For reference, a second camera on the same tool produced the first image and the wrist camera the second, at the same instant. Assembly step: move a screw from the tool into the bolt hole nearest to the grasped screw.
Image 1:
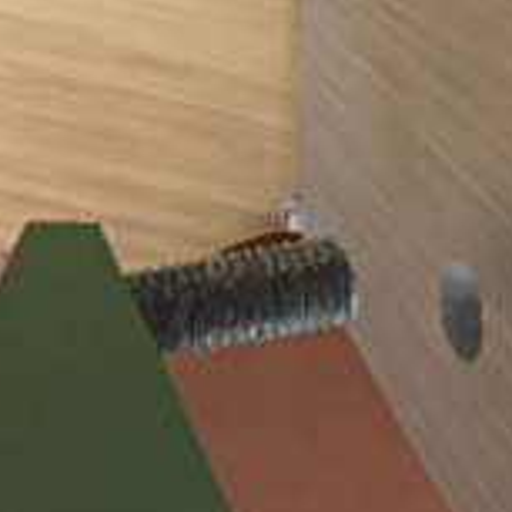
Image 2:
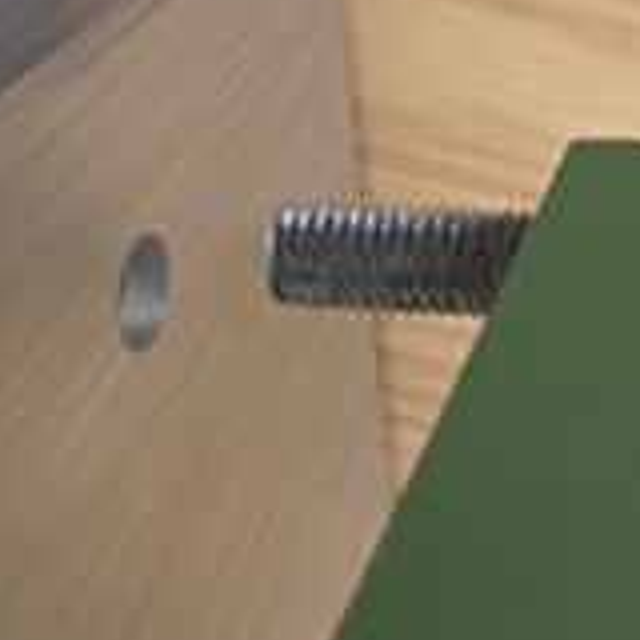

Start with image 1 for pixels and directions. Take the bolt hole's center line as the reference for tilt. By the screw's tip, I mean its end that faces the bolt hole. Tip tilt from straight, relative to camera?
5° away from the camera.

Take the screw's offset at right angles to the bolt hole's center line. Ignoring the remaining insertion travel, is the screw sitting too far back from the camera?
Yes.

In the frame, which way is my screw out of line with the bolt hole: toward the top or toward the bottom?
top

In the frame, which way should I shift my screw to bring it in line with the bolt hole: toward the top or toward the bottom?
bottom

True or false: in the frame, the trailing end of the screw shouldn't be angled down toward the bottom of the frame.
True

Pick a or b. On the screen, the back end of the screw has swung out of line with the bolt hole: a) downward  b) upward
a

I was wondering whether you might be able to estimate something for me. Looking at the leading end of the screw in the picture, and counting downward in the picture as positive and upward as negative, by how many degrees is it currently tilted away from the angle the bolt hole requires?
-7°
